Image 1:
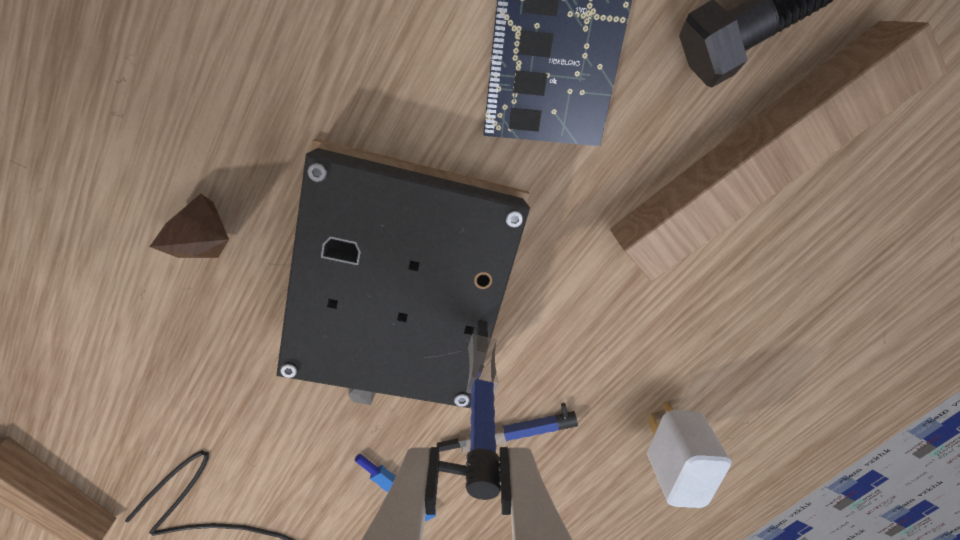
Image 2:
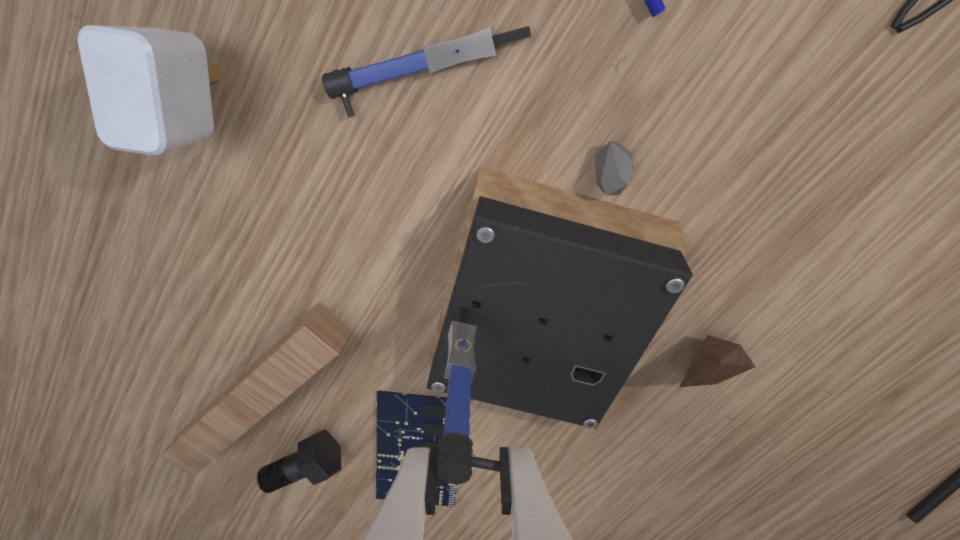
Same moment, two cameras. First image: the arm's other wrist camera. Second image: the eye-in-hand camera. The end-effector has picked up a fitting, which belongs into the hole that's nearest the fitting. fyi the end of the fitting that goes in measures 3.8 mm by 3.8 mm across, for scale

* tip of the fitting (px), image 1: (482, 323)
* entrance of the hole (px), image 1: (469, 330)
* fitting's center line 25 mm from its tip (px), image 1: (482, 359)
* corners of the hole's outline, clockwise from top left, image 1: (465, 325), (474, 327), (472, 335), (463, 333)
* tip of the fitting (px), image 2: (463, 311)
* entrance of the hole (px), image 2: (476, 305)
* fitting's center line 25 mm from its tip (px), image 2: (461, 346)
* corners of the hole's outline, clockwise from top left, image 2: (473, 300), (482, 302), (479, 310), (470, 307)
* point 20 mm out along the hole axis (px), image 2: (472, 336)
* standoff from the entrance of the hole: 0.5 mm
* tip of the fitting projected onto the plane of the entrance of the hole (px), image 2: (463, 310)
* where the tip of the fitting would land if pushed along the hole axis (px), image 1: (481, 323)

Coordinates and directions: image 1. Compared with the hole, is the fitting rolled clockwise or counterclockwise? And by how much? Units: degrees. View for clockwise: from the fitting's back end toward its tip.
Hard to tell from this view: probably between 7 deg clockwise and 24 deg counterclockwise. I'd look again from closer, or from another side.

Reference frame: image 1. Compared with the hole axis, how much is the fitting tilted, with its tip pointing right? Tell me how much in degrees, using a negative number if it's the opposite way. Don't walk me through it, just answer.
+5

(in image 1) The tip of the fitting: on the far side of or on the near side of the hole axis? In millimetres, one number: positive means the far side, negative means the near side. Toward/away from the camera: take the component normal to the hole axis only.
-2.5

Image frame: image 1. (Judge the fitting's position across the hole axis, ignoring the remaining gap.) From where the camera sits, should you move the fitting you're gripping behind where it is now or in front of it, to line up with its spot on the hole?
Behind

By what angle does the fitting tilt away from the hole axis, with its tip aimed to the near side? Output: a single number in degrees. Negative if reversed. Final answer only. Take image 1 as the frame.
+6

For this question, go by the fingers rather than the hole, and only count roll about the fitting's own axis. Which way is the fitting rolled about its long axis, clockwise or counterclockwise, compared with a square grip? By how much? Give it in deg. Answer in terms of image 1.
Hard to tell from this view: probably between 28 deg clockwise and 3 deg counterclockwise. I'd look again from closer, or from another side.

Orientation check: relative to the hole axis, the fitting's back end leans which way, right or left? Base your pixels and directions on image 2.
right
